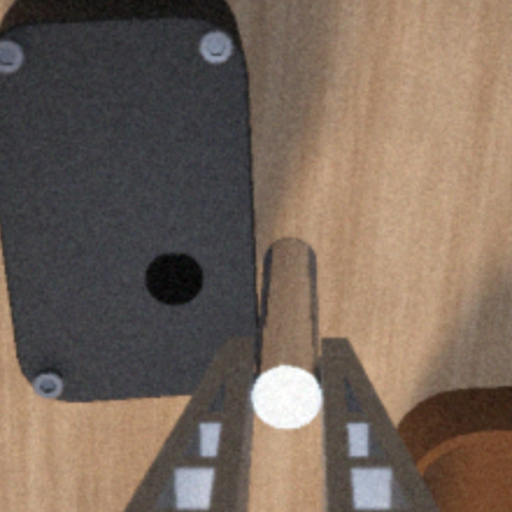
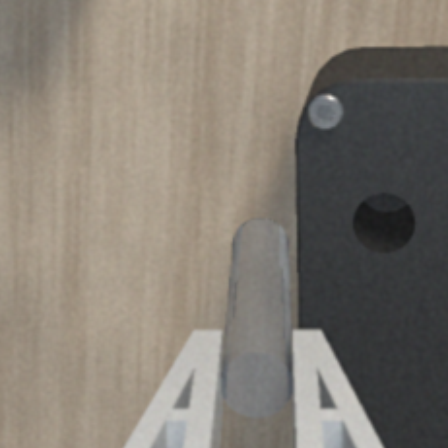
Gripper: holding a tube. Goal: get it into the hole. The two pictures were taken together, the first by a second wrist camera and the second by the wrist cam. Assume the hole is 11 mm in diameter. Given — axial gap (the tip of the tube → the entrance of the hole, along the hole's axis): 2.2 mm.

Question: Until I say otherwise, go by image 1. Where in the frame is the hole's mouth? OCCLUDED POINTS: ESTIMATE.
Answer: (174, 279)
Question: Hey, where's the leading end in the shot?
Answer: (290, 261)
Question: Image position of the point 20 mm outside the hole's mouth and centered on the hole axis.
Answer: (175, 324)
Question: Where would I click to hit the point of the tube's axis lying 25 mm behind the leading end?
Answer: (288, 313)
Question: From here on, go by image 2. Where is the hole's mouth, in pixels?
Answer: (384, 223)
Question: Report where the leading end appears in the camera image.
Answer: (260, 242)
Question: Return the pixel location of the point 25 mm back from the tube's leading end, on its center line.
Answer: (259, 297)
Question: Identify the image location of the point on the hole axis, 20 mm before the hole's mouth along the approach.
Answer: (381, 260)
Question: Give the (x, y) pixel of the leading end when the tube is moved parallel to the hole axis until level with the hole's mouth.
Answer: (261, 239)
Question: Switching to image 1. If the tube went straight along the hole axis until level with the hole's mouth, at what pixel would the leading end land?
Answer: (289, 256)
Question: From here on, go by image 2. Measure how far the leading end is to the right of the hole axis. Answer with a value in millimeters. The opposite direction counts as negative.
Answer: -20.5
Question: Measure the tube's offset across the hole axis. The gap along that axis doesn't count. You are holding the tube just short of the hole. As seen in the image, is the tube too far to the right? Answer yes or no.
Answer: No
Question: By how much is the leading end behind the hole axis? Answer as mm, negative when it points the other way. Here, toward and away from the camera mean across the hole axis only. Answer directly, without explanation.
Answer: 7.7
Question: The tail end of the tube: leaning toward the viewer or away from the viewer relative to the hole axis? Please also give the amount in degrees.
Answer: 1° away
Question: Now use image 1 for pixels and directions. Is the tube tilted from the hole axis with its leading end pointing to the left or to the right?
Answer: Right
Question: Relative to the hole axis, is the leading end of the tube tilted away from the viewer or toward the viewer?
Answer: Away
